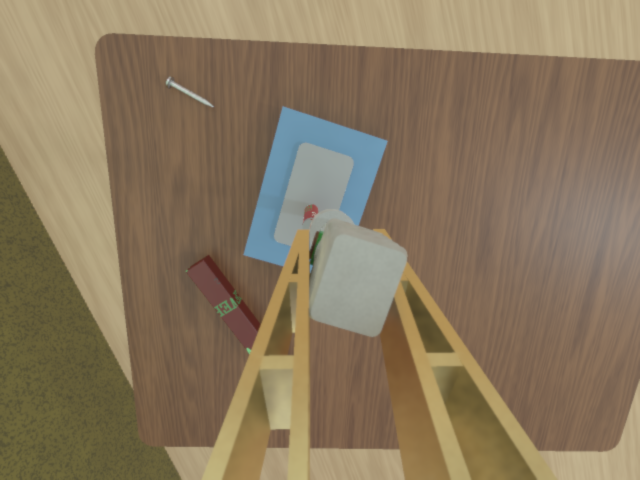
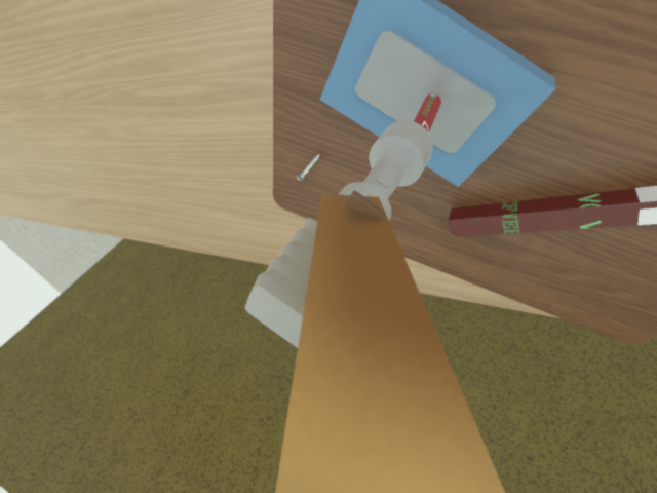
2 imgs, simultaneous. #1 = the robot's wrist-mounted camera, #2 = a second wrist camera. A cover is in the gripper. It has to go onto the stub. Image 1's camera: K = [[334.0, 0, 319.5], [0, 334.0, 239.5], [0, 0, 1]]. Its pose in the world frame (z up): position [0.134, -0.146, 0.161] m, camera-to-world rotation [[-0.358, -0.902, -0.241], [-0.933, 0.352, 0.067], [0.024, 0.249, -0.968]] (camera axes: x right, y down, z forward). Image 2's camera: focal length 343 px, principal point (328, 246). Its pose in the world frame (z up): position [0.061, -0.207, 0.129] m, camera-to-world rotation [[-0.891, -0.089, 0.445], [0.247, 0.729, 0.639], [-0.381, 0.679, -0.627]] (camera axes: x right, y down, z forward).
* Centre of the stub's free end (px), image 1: (311, 228)
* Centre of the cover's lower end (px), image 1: (331, 230)
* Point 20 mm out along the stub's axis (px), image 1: (311, 237)
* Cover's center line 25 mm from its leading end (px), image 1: (335, 238)
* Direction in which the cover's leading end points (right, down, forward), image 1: [-0.03, -0.16, 0.99]
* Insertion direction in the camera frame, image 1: [-0.02, -0.25, 0.97]
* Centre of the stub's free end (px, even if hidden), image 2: (408, 153)
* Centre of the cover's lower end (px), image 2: (406, 146)
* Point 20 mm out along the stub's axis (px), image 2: (397, 179)
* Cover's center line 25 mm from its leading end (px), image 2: (383, 179)
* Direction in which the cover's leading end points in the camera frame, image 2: [0.46, -0.64, 0.61]
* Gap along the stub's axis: 10.5 mm
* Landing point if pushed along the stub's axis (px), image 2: (412, 133)
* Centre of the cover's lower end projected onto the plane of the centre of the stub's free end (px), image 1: (329, 225)

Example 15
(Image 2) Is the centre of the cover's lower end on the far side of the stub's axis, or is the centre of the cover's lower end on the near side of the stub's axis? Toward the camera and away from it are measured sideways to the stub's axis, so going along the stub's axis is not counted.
Near side

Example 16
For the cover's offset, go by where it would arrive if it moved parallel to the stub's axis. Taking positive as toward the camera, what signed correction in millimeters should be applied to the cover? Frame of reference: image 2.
-9.3 mm

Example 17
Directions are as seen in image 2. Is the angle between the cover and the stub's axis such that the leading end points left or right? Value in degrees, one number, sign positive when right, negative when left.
5

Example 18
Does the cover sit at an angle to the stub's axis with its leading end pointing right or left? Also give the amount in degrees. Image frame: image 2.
Right, 5°
